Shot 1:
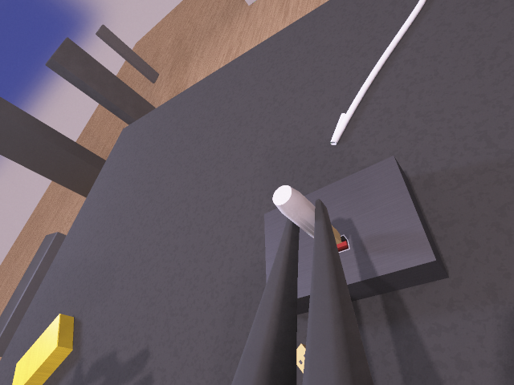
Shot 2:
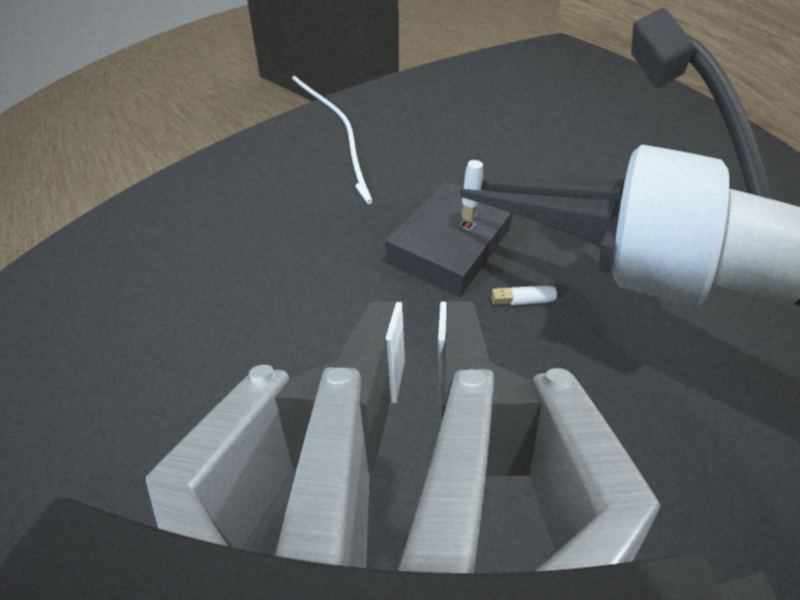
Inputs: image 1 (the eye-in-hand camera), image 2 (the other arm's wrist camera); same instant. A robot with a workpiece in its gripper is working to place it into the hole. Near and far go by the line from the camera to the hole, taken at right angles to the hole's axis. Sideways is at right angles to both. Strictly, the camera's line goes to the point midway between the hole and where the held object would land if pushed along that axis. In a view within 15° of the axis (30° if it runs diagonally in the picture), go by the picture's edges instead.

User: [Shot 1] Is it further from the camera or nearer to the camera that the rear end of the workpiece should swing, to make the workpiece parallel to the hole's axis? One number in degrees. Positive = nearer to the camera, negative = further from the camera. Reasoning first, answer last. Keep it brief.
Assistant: Tip at [332, 238]
30 mm back along its center line: [298, 209]
If it were straight, that would be at [297, 209]
The difference has a component of 0.4 px nearer to the camera
At about 1.78 px/mm, that's 0.4 / 1.78 = 0.2 mm
Its rear end leans asin(0.2 / 30) = 0° that way
Answer: 0
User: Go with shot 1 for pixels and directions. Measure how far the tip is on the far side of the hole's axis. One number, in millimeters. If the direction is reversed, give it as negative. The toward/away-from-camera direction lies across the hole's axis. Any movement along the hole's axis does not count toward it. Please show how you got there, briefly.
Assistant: Shot 1: tip at [332, 238], hole at [339, 244]
Shot 2: tip at [468, 216], hole at [467, 224]
Let g be the gap along the axis, d the offset away from shot 1's camera, and s the offset downward in shot 1
s ≈ 0.1 mm
In shot 1 it looks 4.0 mm out along the axis: 0.57 g + 0.82 d = 4.0
In shot 2 it looks 5.3 mm out along the axis: 0.76 g - 0.13 d - 0.63 s = 5.3
Solving: g = 7.1 mm, d = 0.0 mm
Answer: 0.0
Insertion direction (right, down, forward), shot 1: [0.62, 0.49, 0.62]
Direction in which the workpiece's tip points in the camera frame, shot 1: [0.61, 0.49, 0.62]
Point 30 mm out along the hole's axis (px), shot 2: [471, 189]
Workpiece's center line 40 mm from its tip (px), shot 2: [475, 166]
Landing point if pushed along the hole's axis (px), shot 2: [467, 224]
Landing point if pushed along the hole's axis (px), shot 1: [339, 244]
